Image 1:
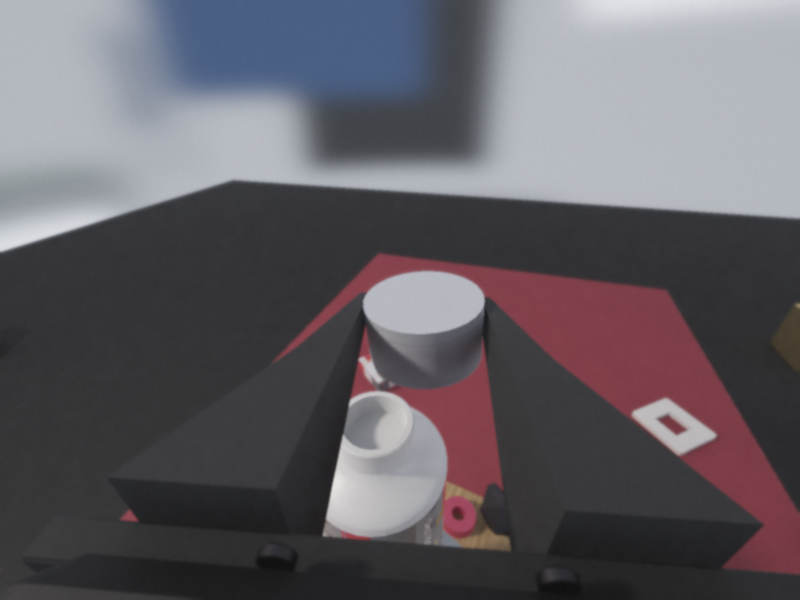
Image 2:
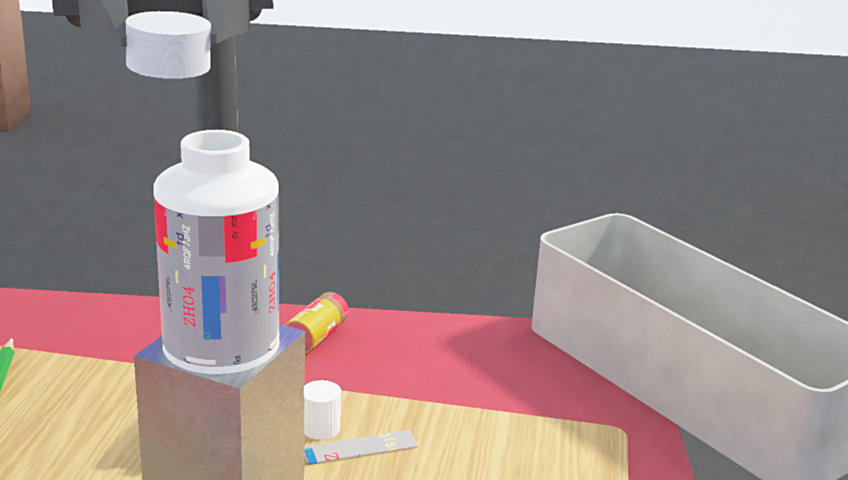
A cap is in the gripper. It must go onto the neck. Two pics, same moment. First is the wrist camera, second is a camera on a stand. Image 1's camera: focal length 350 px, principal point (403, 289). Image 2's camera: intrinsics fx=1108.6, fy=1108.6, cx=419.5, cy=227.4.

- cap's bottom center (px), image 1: (425, 349)
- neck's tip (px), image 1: (374, 420)
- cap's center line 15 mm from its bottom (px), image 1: (423, 311)
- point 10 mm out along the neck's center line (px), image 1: (372, 402)
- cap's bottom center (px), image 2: (168, 65)
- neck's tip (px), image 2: (214, 141)
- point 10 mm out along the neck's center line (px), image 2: (214, 120)
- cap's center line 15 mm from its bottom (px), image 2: (168, 33)
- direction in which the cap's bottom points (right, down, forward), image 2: [-0.10, 0.90, 0.42]
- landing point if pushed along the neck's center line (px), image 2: (172, 142)
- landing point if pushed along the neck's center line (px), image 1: (424, 424)
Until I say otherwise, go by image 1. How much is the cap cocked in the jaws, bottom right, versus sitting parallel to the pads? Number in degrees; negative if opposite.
+4
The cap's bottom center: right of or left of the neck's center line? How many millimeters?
right, 19.3 mm
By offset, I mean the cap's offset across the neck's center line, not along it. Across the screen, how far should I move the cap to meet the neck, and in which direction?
19.3 mm to the left
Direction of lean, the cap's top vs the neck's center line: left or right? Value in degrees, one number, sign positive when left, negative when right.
+3
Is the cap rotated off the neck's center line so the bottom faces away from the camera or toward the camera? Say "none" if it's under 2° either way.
none
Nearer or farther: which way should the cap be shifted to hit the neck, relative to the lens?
Farther
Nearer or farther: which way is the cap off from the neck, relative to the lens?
Nearer
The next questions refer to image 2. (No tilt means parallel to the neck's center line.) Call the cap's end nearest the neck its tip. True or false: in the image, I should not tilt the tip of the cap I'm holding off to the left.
True
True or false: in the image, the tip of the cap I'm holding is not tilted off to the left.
False
